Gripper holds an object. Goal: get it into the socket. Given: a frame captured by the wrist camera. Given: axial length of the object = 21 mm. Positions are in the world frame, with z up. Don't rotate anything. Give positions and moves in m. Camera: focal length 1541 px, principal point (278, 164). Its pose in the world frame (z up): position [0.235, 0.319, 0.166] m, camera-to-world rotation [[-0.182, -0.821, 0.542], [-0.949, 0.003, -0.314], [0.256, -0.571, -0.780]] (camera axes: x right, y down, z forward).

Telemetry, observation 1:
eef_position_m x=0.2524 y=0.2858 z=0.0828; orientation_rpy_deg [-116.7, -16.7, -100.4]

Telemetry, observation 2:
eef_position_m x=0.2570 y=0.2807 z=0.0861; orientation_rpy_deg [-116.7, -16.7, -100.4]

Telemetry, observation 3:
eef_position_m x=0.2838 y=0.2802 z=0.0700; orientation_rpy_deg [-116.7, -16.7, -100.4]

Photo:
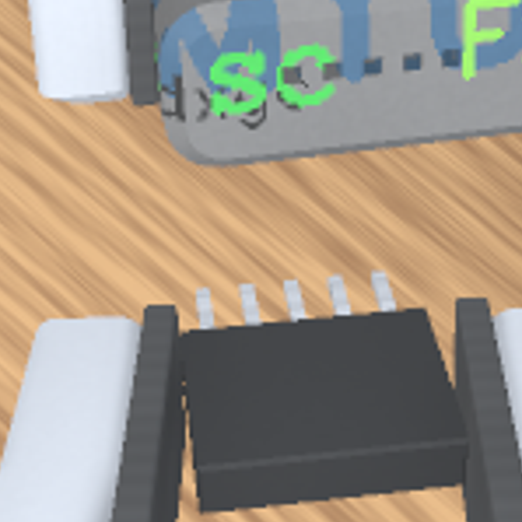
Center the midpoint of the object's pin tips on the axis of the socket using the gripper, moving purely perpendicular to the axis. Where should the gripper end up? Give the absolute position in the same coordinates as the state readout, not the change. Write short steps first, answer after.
Now at x=0.2838 y=0.2802 z=0.0700
Move by x=0.0049 y=-0.0082 z=0.0115
x: 0.2838 + 0.0049 = 0.2887
y: 0.2802 - 0.0082 = 0.2720
z: 0.0700 + 0.0115 = 0.0815
Answer: x=0.2887 y=0.2720 z=0.0815
